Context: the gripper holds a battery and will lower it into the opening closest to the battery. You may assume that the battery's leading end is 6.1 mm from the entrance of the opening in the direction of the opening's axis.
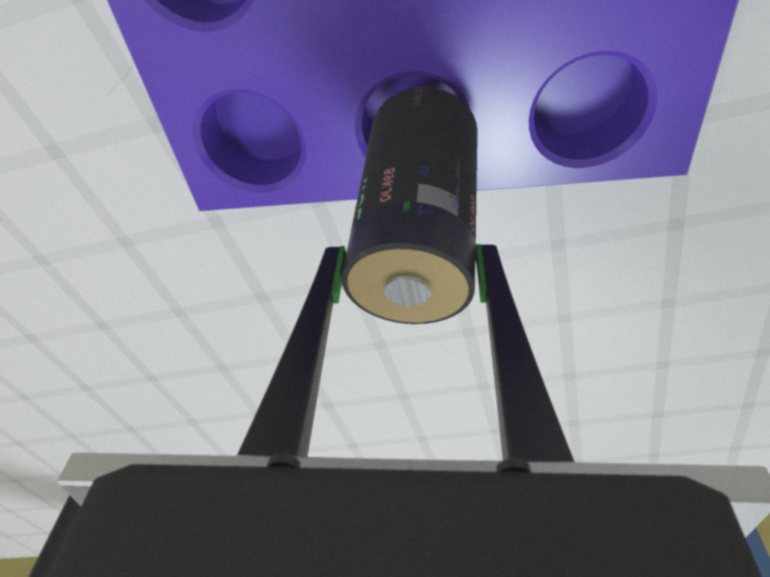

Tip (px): (424, 133)
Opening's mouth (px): (413, 130)
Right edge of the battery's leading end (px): (477, 135)
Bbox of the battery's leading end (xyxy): [372, 86, 477, 173]
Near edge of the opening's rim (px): (414, 77)
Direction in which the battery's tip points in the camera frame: [0.11, -0.80, 0.59]
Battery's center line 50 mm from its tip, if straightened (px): (423, 229)
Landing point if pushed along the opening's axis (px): (424, 124)
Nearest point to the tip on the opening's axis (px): (413, 139)
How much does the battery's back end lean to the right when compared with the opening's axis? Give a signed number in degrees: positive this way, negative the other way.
-3.5
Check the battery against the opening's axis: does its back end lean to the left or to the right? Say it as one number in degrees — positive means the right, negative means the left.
-3.5
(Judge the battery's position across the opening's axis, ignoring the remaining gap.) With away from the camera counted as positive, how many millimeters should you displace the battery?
1.9 mm
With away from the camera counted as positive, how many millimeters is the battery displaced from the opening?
-1.9 mm
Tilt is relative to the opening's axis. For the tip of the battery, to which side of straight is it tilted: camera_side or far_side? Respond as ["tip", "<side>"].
["tip", "camera_side"]
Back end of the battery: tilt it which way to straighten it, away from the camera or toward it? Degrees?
Toward the camera, 10.1°
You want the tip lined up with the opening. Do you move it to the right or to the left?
Left
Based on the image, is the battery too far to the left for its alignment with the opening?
No
